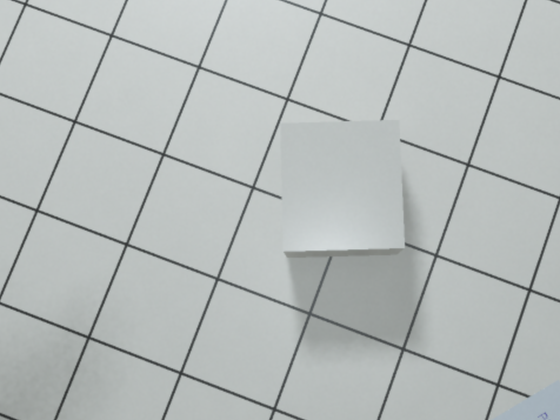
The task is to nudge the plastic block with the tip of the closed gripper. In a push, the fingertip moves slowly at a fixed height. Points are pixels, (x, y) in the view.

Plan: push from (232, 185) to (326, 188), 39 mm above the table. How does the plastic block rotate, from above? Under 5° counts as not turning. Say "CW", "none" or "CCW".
none
